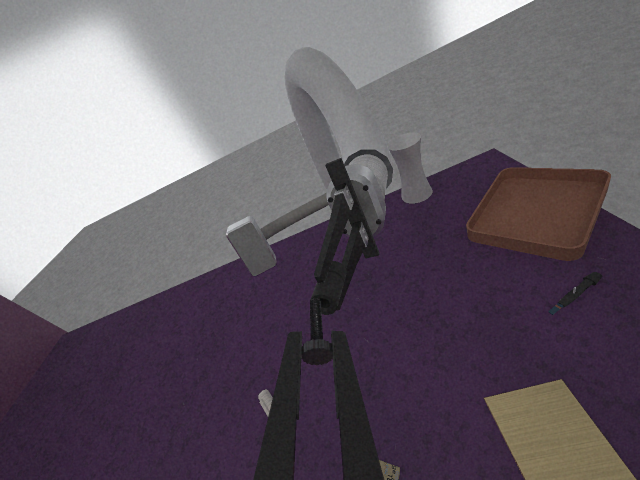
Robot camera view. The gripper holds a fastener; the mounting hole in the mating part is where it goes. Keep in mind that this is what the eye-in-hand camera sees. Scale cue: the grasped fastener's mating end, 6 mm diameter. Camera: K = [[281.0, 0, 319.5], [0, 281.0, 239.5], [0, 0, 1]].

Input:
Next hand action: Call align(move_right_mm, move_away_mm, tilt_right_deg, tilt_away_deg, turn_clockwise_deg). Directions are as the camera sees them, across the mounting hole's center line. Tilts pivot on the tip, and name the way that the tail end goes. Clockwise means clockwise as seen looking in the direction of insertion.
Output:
align(4.6, 3.5, -18, -2, 0)
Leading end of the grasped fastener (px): (315, 301)
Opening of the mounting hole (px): (323, 304)
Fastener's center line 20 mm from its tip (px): (316, 335)
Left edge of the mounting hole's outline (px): (317, 302)
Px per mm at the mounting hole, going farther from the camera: 1.3
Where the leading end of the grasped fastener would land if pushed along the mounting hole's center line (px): (316, 297)
